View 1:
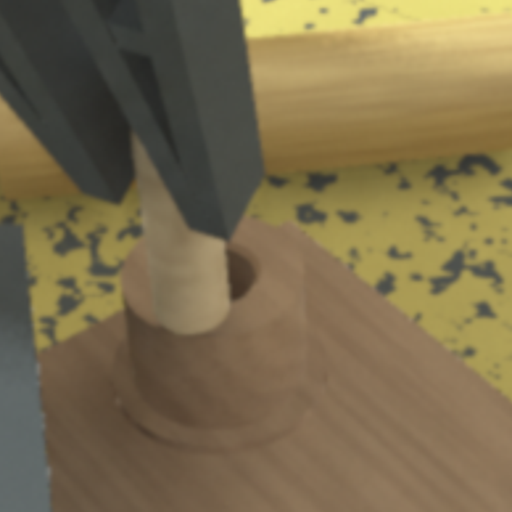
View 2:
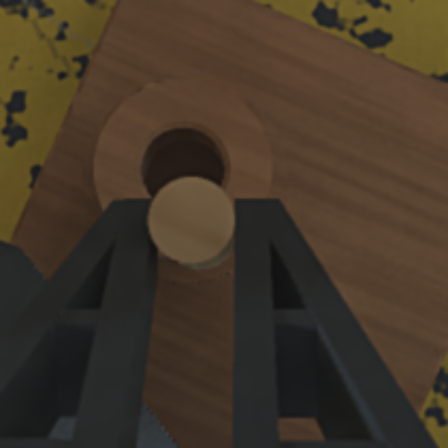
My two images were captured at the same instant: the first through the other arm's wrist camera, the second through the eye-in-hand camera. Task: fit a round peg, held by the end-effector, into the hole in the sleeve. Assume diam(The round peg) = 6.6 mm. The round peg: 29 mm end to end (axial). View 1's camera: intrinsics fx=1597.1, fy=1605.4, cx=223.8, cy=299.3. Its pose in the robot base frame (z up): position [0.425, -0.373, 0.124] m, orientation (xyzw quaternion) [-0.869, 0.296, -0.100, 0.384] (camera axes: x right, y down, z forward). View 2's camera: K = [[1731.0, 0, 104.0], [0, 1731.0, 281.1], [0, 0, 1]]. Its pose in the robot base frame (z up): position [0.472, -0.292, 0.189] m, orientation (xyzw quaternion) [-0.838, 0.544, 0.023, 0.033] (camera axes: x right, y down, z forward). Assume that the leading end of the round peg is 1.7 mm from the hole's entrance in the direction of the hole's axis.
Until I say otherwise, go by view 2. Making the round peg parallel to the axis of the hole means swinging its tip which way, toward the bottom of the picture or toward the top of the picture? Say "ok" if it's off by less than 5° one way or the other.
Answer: ok

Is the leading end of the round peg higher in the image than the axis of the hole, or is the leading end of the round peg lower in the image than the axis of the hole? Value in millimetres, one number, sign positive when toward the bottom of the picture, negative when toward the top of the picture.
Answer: 6

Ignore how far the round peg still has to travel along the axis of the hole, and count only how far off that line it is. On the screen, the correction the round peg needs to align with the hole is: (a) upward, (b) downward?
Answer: (a) upward

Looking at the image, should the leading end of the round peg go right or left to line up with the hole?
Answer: left

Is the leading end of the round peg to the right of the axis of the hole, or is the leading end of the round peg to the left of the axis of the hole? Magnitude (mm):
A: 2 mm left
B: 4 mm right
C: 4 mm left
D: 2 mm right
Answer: D
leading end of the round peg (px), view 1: [192, 307]
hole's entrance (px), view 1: [212, 272]
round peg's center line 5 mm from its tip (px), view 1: [187, 265]
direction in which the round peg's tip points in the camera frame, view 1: [0.07, 0.72, 0.70]
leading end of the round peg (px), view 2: [200, 234]
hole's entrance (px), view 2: [182, 168]
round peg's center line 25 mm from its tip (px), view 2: [192, 222]
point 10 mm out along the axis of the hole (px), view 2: [179, 157]
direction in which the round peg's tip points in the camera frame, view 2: [0.08, 0.01, 1.00]
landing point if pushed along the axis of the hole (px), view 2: [200, 235]
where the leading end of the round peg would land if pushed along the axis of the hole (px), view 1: [193, 321]
